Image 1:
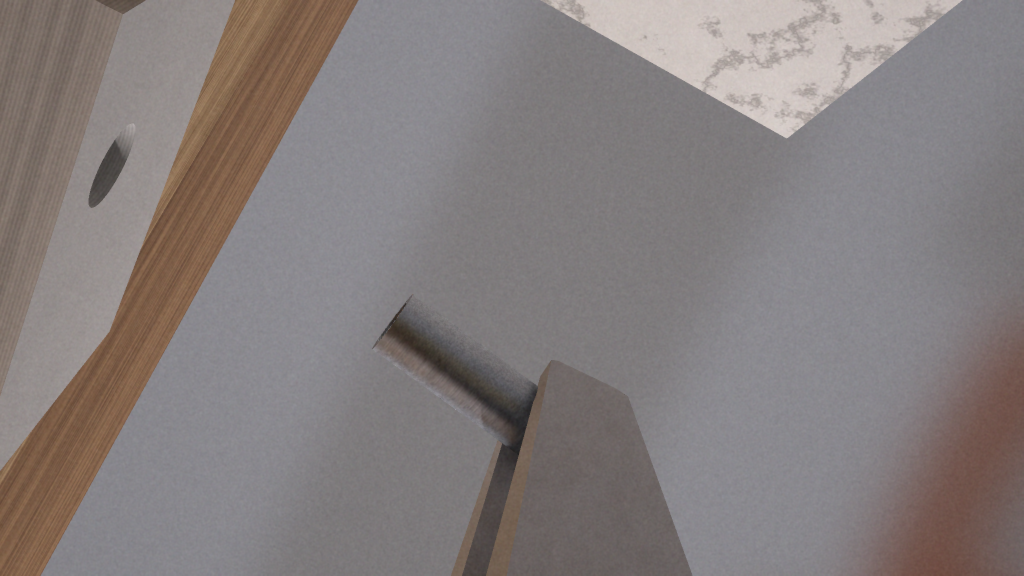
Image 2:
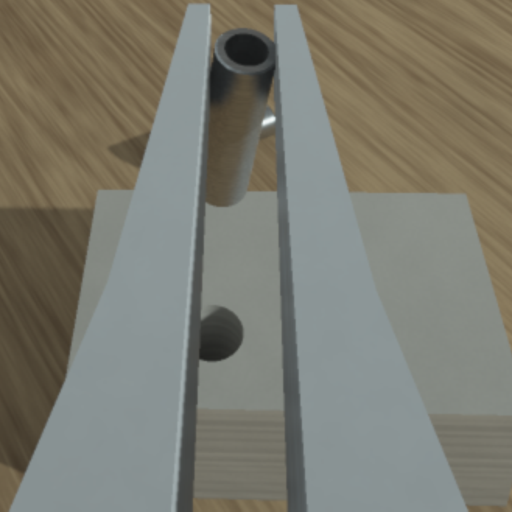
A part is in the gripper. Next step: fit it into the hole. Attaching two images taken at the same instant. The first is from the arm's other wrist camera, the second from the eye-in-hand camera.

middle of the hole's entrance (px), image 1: [112, 165]
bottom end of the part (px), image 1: [392, 321]
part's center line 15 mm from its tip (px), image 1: [483, 387]
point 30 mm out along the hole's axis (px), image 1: [333, 271]
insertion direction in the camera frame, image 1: [-0.88, -0.43, -0.19]
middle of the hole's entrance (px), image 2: [211, 332]
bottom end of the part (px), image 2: [219, 182]
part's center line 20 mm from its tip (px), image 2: [236, 100]
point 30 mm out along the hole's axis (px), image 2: [209, 216]
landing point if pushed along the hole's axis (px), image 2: [222, 341]
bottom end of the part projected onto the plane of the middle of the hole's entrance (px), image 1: [102, 184]
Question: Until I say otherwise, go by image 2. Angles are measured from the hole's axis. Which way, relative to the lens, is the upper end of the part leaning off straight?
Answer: Toward the lens
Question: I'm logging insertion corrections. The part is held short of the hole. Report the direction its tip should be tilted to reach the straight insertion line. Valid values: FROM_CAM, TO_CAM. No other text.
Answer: TO_CAM
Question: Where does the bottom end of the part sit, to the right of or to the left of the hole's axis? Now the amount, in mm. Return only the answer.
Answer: 1.9 mm right
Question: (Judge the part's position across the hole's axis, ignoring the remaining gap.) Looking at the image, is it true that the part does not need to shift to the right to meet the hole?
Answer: Yes
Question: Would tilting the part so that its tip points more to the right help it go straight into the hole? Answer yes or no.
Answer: yes
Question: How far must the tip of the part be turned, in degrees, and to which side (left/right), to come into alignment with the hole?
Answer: 7 degrees, right
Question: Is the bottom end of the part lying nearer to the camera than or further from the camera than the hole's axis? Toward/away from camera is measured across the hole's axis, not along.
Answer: nearer
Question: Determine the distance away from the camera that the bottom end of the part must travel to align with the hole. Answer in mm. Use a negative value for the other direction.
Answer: +1.9
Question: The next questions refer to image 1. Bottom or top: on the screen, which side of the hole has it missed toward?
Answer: bottom
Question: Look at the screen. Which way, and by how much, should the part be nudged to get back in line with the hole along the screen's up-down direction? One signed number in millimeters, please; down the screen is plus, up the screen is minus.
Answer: -2.6 mm
